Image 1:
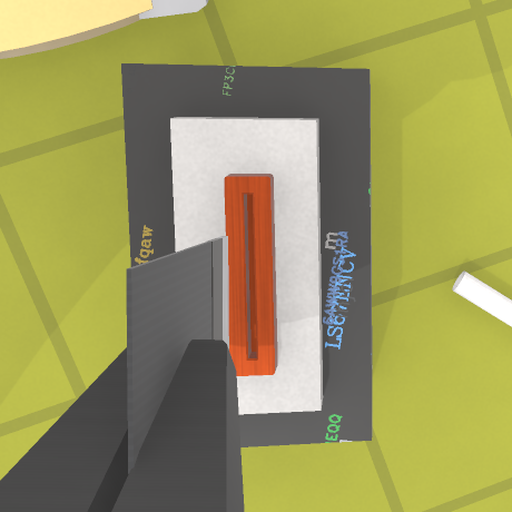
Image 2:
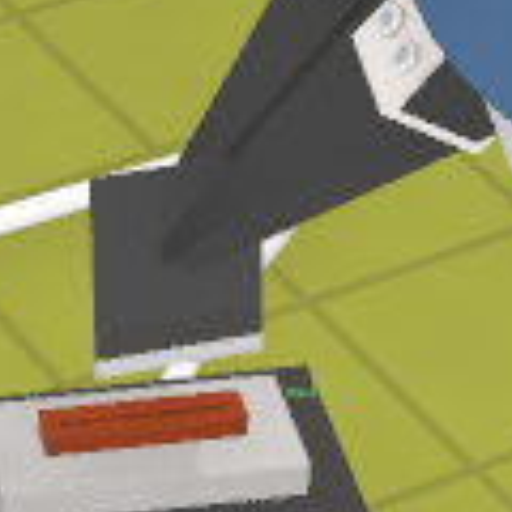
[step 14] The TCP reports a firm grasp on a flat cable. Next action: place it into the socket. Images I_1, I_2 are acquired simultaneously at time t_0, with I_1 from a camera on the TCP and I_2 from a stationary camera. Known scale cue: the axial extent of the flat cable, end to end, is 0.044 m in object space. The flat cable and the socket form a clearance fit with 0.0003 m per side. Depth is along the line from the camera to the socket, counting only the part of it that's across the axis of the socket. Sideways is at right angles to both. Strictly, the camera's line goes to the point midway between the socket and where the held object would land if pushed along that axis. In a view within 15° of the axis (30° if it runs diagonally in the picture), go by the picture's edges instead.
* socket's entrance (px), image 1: [250, 277]
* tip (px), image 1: [225, 325]
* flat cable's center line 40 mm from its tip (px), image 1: [143, 390]
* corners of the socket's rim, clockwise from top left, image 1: [243, 194], [252, 194], [256, 358], [248, 359]
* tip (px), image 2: [179, 362]
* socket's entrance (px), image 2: [143, 413]
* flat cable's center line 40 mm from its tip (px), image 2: [176, 185]
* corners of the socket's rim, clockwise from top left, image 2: [59, 419], [225, 402], [227, 407], [61, 425]
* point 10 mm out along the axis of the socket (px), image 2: [147, 369]
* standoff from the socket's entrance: 13 mm
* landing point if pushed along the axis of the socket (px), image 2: [174, 419]
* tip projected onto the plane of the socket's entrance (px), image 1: [237, 305]
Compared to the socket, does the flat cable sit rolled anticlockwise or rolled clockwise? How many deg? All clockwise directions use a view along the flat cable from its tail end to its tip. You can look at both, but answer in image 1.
clockwise, 0.4°
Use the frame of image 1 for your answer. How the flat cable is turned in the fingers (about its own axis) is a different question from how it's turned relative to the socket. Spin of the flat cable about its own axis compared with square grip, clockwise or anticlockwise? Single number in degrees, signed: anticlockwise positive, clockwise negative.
0.2
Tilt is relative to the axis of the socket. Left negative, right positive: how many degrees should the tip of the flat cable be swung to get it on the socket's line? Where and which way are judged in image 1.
-5.9°
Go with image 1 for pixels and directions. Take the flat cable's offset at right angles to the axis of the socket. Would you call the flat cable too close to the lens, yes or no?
No
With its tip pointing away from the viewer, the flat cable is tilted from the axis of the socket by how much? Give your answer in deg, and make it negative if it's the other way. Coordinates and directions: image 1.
3.1
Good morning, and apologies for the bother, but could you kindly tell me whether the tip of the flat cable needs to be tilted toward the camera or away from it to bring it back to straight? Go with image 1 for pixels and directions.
Toward
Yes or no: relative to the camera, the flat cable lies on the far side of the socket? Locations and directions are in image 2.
No
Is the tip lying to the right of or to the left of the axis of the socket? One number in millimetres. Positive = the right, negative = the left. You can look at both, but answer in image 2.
5
